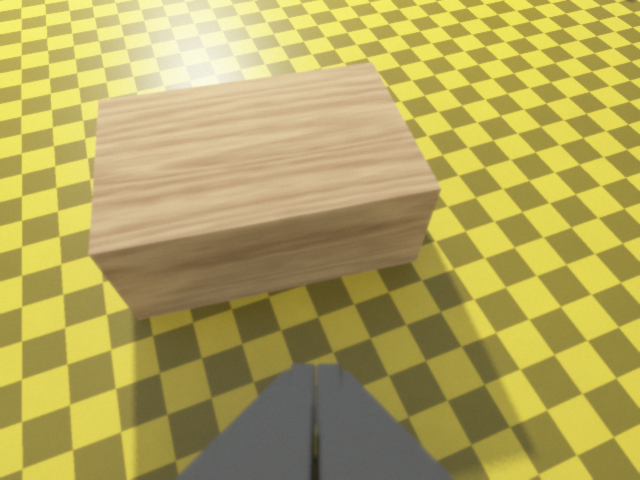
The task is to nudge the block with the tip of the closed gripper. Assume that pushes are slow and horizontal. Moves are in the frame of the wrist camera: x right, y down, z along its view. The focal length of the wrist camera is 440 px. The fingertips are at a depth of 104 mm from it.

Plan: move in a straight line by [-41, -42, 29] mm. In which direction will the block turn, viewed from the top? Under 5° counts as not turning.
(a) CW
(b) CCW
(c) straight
a

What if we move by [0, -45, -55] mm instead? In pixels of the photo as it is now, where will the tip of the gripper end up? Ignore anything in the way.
[310, 164]

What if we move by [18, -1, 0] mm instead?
[389, 389]

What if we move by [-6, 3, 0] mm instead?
[290, 406]
